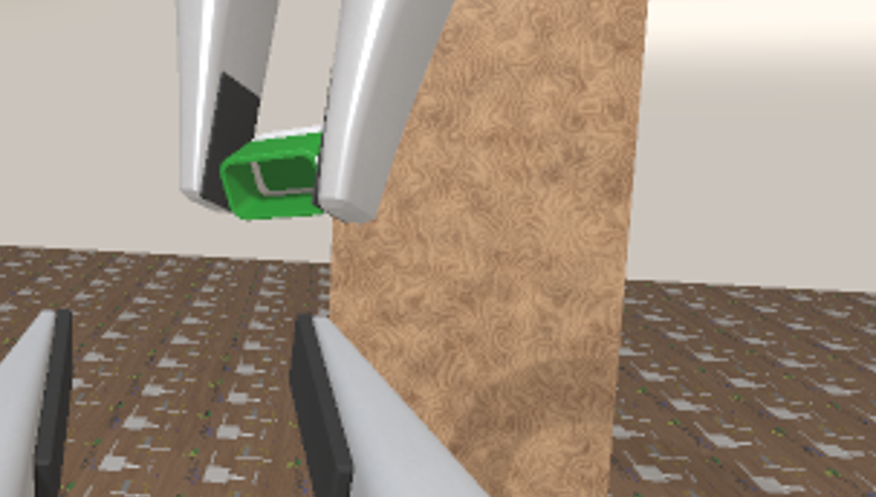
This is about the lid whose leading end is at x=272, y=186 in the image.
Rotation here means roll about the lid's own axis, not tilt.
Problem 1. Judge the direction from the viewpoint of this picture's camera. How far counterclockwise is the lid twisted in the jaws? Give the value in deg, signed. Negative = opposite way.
8
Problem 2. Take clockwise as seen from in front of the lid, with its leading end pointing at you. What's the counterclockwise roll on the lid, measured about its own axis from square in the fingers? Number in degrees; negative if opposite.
8
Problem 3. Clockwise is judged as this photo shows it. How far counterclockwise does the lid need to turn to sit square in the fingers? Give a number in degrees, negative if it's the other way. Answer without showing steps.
-8
